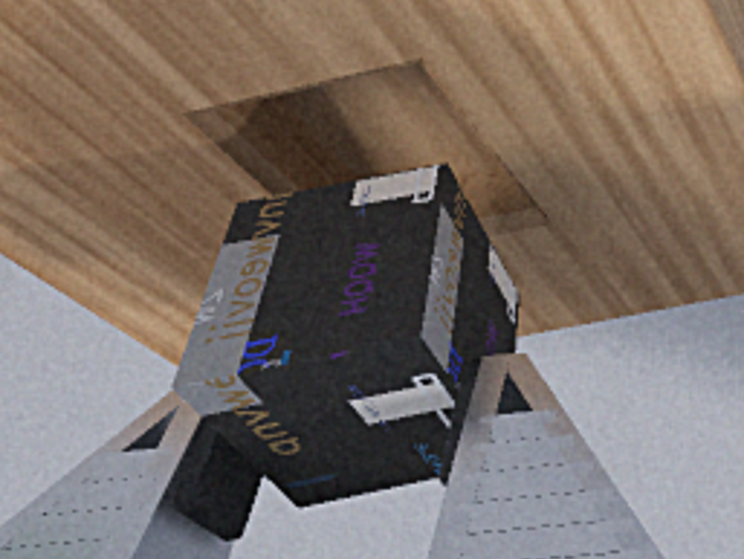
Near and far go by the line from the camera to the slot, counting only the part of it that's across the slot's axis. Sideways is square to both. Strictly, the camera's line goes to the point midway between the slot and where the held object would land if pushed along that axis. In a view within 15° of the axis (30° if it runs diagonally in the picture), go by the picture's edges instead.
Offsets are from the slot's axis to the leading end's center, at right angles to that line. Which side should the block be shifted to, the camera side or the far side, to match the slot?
The camera side, 1 mm.
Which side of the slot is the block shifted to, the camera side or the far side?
The far side, 1 mm.
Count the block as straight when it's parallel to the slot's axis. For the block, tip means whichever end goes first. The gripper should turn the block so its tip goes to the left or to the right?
So the tip goes to the right.
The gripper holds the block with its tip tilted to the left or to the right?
The tip is tilted to the left.
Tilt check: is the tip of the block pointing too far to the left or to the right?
left
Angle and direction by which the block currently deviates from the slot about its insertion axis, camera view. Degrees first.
9° clockwise
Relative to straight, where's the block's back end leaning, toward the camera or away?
It's leaning toward the camera.
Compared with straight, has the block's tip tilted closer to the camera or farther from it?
Farther from the camera.
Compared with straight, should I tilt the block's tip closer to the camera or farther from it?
Closer to the camera.
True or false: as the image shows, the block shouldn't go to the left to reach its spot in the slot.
False
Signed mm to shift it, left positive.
4 mm
